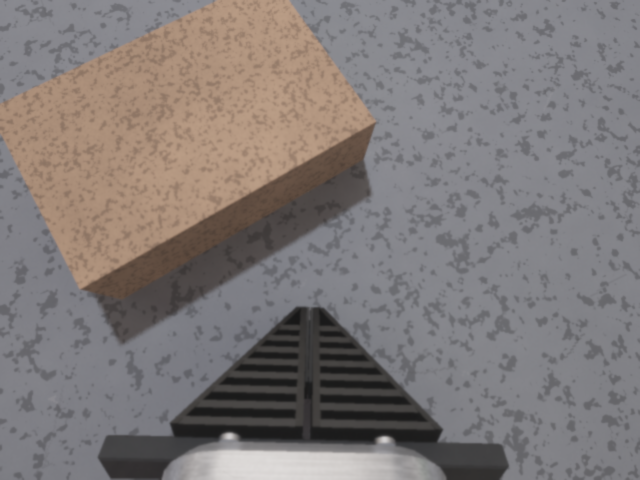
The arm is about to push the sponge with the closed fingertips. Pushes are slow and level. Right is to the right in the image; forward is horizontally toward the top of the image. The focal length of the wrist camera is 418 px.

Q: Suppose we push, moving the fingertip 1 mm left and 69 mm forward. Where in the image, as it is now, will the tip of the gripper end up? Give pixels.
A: [306, 126]

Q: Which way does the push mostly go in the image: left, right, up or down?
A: up

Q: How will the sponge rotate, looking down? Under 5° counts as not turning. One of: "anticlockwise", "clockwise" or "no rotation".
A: anticlockwise

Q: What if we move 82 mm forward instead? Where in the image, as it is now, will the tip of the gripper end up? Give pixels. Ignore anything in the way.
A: [310, 96]

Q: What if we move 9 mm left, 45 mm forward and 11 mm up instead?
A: [285, 176]
